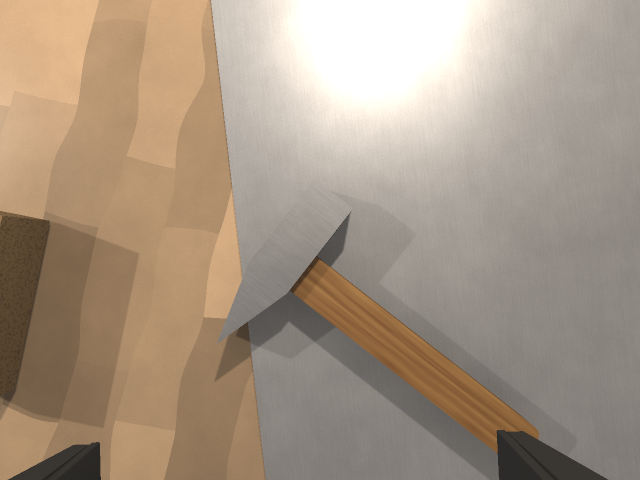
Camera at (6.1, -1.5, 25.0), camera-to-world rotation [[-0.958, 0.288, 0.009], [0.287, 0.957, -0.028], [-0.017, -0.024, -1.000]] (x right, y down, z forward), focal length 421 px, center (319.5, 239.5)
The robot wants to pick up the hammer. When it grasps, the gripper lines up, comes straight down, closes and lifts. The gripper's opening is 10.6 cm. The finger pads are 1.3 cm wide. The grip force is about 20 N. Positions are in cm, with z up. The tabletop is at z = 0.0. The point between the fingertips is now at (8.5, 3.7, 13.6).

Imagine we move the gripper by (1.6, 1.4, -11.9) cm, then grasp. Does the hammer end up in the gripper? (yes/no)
no

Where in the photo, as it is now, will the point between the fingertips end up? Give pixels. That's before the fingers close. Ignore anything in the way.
(293, 384)
